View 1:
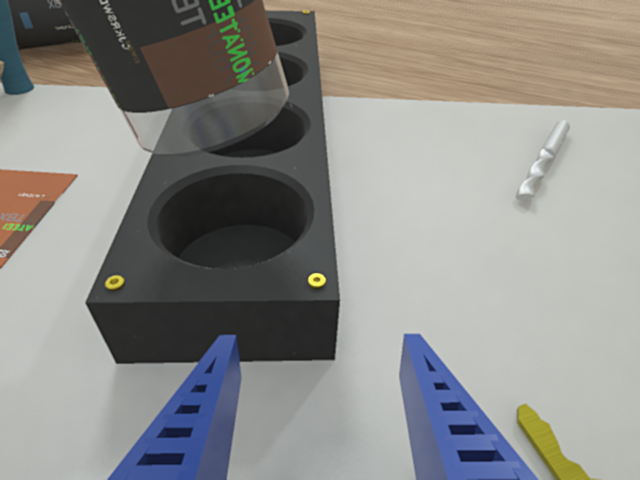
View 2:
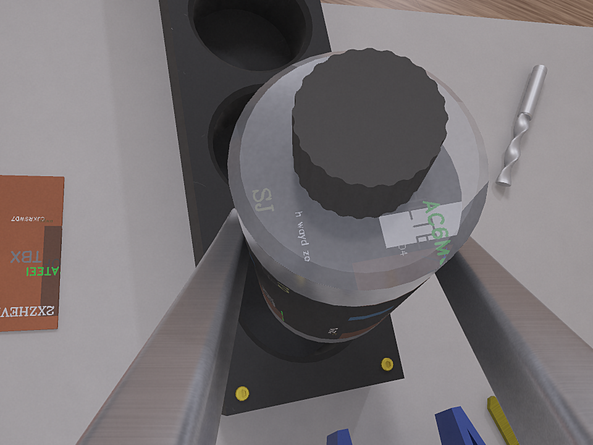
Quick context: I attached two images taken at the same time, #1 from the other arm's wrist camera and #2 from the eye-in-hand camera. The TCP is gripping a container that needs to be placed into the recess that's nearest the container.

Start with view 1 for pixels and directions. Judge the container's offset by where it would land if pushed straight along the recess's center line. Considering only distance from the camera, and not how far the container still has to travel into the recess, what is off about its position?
It is too close to the camera
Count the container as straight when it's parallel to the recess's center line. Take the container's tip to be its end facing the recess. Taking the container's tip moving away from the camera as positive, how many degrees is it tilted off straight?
-6.5°
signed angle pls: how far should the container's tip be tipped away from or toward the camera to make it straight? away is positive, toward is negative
+6.5°
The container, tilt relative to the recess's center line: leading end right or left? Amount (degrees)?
Right, 14.0 degrees
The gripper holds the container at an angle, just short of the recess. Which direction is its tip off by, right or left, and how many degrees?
Right, 14.0 degrees
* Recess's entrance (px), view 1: [232, 209]
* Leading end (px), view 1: [216, 119]
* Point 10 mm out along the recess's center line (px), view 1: [228, 181]
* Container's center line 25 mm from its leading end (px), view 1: [172, 13]
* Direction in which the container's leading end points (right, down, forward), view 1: [0.24, 0.75, 0.62]
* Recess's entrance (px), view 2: [302, 288]
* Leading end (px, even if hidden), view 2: [328, 273]
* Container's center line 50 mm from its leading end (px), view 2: [343, 217]
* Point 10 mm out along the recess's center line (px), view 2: [311, 282]
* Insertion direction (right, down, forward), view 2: [-0.26, 0.29, 0.92]
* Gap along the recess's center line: 29.3 mm
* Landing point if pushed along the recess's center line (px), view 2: [300, 291]
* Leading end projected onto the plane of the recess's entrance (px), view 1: [229, 211]
